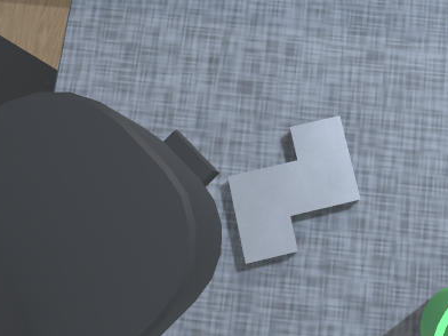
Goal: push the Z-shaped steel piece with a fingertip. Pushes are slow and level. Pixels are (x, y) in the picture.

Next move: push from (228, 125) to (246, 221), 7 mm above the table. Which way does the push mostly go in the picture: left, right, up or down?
down

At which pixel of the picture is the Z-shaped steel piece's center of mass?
(294, 188)

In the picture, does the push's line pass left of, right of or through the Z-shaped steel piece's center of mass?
Left of it

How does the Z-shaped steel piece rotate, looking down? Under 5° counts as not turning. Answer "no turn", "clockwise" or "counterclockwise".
counterclockwise
